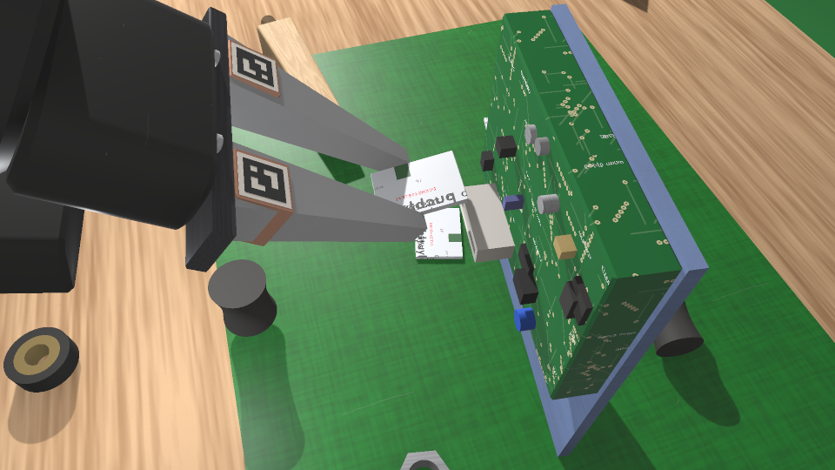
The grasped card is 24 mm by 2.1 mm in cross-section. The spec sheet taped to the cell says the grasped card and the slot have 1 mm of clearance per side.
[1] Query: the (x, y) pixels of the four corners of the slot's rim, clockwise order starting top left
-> (460, 193), (474, 249), (473, 256), (459, 200)
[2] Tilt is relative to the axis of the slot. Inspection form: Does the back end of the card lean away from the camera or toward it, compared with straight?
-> The back end leans 8° away from the camera.
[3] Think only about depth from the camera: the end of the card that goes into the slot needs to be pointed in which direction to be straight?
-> Away from the camera
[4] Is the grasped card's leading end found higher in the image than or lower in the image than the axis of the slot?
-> higher
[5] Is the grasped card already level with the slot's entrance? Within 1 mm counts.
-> yes
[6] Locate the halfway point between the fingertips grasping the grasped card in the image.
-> (411, 194)
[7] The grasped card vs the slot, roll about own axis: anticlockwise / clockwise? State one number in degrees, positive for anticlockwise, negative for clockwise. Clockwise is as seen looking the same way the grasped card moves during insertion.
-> 0
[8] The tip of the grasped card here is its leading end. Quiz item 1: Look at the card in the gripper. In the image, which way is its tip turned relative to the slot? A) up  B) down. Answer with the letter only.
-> A
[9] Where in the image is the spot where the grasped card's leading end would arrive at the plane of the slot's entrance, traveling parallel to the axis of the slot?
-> (462, 175)
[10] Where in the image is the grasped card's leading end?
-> (460, 175)
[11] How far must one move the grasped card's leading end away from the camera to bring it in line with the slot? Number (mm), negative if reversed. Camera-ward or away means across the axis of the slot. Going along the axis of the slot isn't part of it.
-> +2.5
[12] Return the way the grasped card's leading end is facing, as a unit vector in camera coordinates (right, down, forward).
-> [0.96, -0.27, -0.04]
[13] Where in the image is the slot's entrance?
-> (466, 223)
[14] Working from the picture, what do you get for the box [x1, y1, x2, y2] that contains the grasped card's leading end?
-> [452, 150, 469, 201]
